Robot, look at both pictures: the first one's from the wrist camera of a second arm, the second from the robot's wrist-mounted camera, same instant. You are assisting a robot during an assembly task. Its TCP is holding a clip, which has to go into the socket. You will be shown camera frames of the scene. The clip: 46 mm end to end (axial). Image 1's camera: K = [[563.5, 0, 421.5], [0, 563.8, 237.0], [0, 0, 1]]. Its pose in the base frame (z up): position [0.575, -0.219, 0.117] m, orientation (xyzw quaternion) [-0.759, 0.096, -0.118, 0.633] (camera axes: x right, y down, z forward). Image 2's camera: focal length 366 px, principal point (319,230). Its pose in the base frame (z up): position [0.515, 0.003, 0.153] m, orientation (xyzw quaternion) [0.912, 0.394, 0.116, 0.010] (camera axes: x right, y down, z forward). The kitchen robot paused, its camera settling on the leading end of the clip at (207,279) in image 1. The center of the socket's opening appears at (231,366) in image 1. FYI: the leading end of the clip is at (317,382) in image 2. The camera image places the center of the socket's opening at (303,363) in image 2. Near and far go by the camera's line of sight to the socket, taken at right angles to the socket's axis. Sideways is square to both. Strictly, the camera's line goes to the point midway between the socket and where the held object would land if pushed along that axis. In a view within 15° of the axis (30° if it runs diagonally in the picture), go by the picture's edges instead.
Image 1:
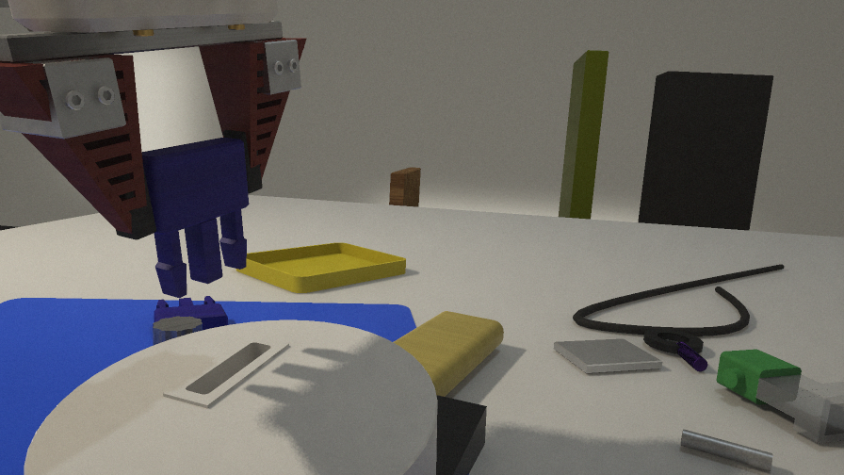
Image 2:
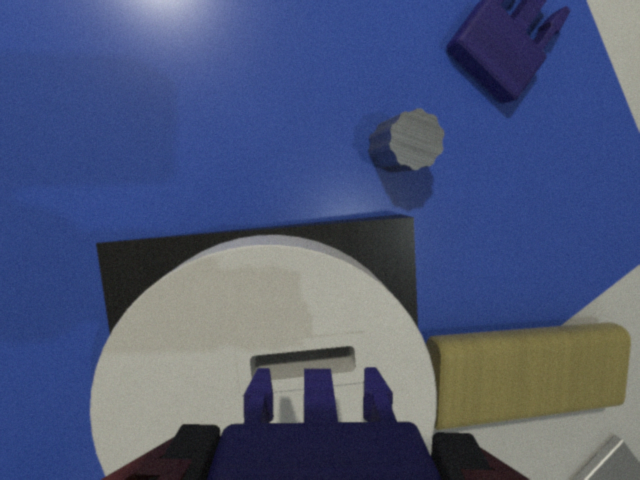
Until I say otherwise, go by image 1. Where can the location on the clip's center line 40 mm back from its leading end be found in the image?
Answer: (193,164)
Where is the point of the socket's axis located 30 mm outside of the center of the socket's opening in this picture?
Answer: (223,286)
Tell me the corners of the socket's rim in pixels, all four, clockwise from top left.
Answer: (183,389), (252,341), (273,346), (206,395)
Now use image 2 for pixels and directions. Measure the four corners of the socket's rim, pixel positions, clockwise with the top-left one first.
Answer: (249,356), (354,345), (356,371), (251,382)
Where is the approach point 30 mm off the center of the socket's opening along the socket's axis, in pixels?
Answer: (306,419)
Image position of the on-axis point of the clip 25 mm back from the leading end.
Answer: (321,455)
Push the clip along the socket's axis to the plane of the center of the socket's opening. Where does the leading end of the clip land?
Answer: (311,334)
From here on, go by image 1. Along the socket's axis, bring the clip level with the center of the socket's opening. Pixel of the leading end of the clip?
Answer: (215,356)
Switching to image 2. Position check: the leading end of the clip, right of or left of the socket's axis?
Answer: right
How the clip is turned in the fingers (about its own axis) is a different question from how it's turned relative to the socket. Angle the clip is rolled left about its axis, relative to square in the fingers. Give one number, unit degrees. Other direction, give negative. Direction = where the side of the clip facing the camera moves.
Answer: 0
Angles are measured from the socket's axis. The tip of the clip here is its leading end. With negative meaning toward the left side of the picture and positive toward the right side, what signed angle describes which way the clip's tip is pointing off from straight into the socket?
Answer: +2°
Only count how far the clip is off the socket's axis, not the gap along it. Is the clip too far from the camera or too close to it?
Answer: Too close to the camera, by 10 mm.
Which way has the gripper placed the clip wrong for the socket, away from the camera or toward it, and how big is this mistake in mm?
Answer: Toward the camera, 10 mm.
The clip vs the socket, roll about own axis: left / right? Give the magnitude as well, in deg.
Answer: right, 5°
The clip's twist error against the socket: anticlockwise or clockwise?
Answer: The twist error is clockwise.
